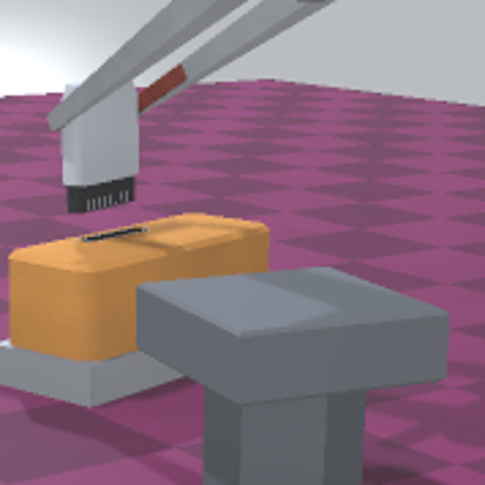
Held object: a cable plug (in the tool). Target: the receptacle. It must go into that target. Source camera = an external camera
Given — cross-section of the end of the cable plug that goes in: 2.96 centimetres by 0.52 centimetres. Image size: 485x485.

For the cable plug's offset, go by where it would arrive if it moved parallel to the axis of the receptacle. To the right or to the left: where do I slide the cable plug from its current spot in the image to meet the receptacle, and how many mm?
To the right, 3.9 mm
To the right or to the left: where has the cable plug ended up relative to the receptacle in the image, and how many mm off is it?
To the left, 3.9 mm
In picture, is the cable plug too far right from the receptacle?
No
